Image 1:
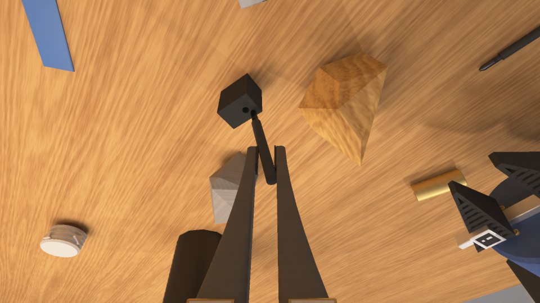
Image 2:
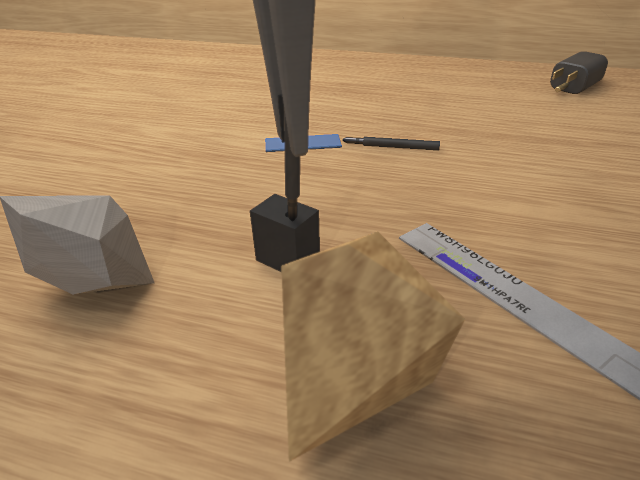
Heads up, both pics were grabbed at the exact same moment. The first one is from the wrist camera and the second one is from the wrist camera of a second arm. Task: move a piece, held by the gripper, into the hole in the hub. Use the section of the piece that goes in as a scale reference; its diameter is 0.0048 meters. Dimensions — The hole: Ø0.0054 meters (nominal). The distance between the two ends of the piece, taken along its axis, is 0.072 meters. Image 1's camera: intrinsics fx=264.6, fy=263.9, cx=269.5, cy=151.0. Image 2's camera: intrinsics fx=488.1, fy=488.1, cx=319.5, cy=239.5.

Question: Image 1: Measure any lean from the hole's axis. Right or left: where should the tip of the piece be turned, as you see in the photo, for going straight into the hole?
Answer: right
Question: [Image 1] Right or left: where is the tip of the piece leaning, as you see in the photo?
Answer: left
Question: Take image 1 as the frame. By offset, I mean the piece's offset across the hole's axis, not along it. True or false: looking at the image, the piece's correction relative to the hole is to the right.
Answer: False
